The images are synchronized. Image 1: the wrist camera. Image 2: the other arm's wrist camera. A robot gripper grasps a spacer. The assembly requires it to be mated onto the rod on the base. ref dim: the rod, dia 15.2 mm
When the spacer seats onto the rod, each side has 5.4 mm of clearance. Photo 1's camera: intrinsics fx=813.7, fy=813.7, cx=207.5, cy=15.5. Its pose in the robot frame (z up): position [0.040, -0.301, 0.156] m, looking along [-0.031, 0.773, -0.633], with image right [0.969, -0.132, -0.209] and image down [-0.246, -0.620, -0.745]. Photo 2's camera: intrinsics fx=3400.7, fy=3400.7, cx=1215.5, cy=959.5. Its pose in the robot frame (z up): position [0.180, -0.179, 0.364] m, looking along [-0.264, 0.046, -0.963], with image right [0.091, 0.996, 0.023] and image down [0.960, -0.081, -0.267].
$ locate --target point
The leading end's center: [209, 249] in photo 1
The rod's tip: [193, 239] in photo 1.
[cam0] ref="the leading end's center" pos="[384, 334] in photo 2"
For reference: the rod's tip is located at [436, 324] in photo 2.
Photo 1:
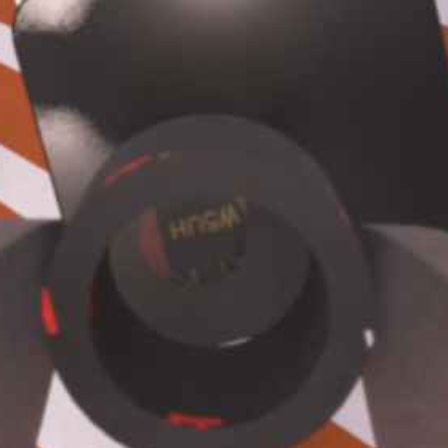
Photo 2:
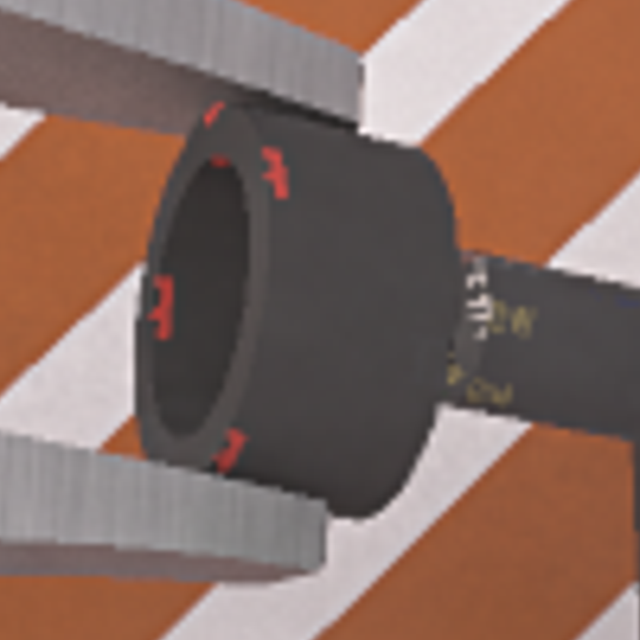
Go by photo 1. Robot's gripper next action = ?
It's lined up and straight, so push it straight on.
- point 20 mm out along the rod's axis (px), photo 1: [188, 304]
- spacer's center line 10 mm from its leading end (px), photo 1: [209, 281]
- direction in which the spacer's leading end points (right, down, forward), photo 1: [0.01, -0.09, 1.00]
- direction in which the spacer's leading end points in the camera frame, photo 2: [0.81, 0.08, 0.58]
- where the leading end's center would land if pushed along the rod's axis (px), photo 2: [437, 345]
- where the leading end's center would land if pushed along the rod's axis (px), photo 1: [210, 234]
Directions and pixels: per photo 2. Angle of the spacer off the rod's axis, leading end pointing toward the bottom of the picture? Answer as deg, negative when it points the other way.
0
